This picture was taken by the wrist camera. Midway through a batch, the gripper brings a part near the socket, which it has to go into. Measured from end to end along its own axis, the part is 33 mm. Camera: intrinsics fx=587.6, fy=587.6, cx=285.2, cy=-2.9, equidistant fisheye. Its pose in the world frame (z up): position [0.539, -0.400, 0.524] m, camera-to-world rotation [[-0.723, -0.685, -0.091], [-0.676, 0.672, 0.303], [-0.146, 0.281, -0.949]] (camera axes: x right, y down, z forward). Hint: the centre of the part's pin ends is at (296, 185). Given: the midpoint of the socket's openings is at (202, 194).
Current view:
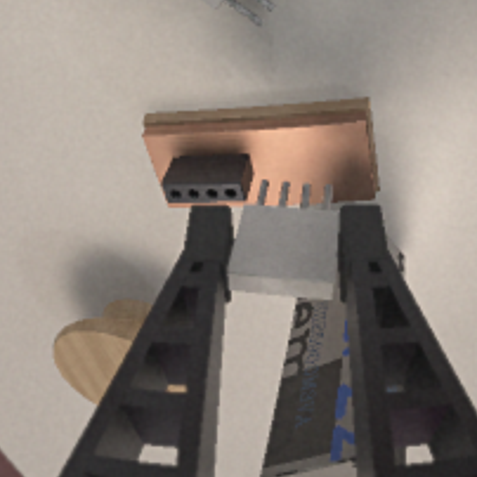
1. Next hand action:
Roll the part 11° counterclockwise, as seen from its tail end. Move the part 0.022 m left and 0.014 m to the far side. Then slide it straight in.

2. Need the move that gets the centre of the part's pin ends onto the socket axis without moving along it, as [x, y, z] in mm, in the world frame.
[12.5, 22.8, -0.5]

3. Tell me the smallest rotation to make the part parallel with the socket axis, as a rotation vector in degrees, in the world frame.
[-1, 0, 0]

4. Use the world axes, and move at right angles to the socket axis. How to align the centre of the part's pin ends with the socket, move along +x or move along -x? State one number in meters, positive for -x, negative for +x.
-0.013

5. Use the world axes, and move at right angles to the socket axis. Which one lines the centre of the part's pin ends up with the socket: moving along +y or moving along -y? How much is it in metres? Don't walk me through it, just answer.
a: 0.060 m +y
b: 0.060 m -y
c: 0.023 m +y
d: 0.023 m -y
c
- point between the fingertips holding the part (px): (285, 227)
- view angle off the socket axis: 45°
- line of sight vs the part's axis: 41°
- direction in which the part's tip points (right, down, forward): [0.11, -0.38, 0.92]
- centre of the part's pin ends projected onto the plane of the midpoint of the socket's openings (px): (297, 178)
